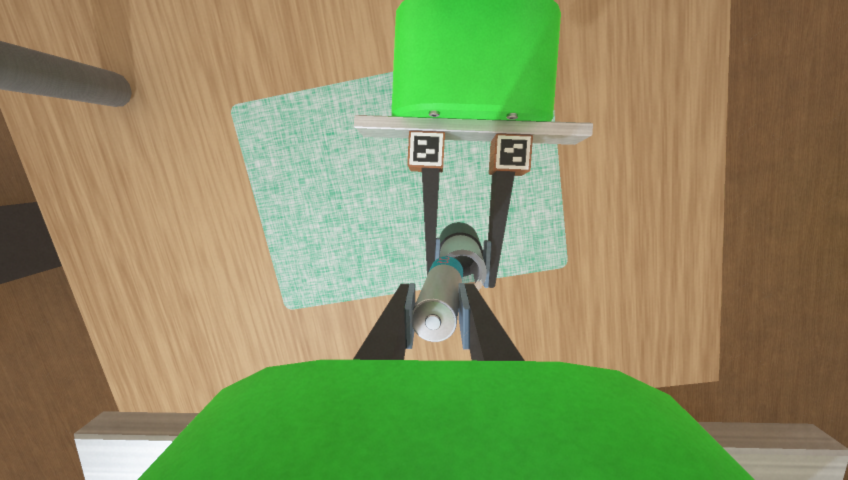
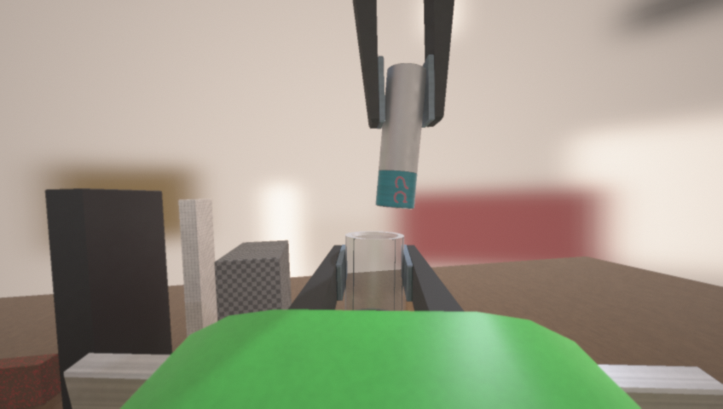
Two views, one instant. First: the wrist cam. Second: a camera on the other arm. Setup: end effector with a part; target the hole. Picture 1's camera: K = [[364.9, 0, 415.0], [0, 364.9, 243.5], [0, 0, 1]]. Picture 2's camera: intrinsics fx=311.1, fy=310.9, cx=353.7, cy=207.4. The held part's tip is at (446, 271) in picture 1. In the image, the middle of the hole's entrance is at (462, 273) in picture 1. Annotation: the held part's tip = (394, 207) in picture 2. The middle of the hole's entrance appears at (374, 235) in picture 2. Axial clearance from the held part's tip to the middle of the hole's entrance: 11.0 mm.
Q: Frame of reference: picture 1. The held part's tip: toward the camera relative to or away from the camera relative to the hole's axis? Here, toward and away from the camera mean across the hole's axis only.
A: Toward
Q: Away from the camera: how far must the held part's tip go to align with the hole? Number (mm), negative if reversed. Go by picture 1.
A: 4.3
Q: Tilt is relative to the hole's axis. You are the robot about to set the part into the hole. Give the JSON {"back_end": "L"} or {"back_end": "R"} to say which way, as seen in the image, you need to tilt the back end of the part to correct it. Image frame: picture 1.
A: {"back_end": "R"}
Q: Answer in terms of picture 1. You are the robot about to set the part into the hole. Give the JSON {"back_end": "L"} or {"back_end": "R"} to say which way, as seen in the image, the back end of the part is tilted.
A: {"back_end": "L"}
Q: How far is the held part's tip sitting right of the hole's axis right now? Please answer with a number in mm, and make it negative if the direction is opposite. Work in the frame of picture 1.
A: -6.8
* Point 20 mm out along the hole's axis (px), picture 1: (463, 287)
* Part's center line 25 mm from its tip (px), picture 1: (441, 292)
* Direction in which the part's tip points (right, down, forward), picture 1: [0.16, -0.23, 0.96]
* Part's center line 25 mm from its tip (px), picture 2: (400, 139)
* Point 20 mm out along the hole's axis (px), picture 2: (375, 183)
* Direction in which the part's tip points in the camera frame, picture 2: [-0.08, 1.00, 0.05]
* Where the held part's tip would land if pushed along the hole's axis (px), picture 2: (394, 236)
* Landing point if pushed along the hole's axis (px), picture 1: (446, 264)
